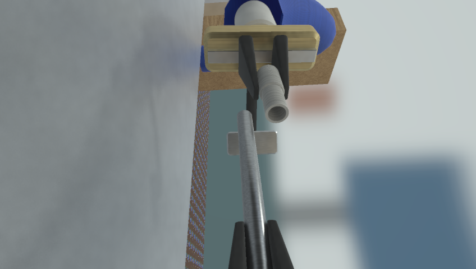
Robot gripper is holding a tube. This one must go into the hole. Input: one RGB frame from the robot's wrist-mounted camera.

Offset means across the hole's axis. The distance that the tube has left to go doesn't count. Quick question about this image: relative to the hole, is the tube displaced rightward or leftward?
It's displaced leftward.
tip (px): (244, 116)
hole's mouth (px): (277, 113)
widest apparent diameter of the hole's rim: 19 px
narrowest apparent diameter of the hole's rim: 15 px
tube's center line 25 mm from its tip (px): (246, 141)
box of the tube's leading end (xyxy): [236, 110, 251, 122]
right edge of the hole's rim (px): (286, 112)
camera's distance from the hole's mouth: 17.3 cm
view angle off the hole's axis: 37°
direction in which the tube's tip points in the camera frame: [-0.04, -0.64, 0.76]
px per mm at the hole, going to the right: 1.5
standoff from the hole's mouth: 0 mm
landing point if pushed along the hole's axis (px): (244, 116)
